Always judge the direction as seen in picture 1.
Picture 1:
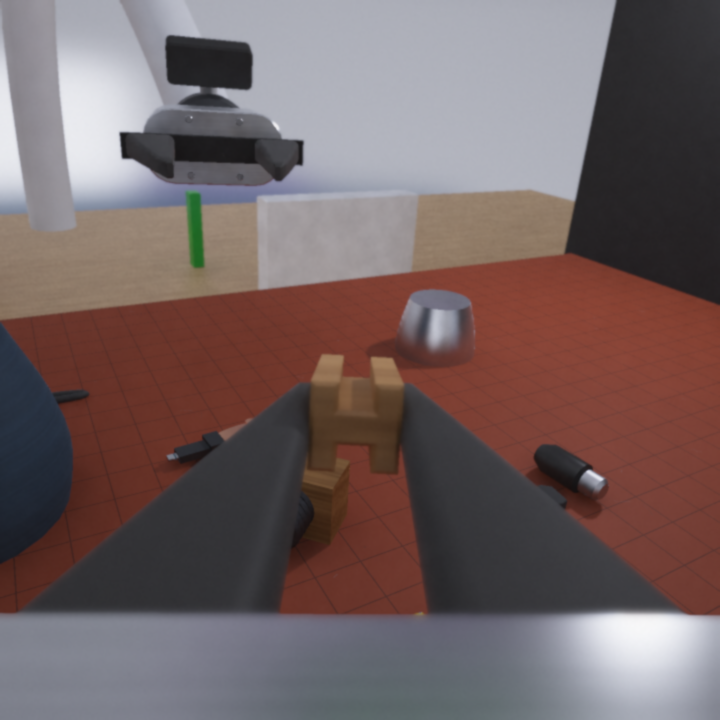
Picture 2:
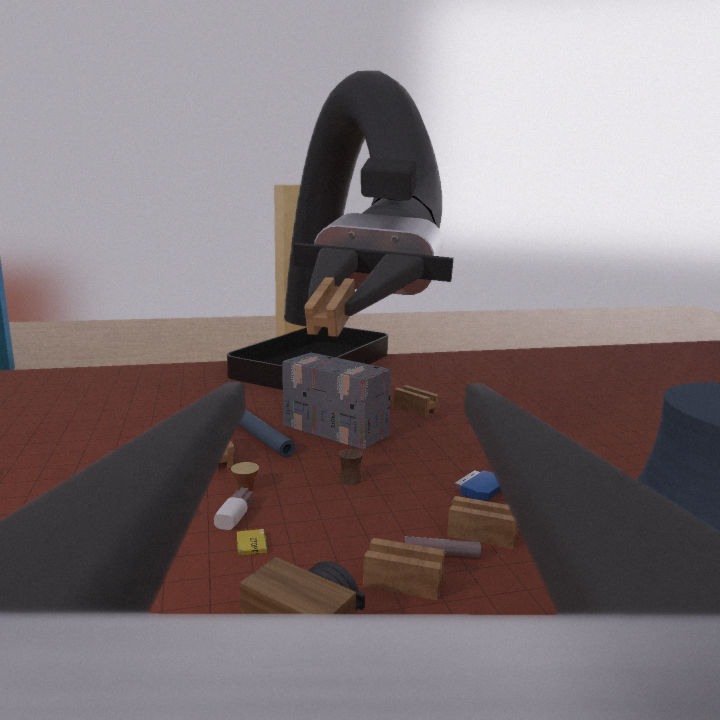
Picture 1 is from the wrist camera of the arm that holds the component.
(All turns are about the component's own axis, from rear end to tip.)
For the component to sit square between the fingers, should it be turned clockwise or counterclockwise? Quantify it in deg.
Counterclockwise, 3 degrees

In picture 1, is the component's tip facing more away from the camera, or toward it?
Away

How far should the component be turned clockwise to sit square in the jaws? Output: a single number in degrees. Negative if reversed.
-3
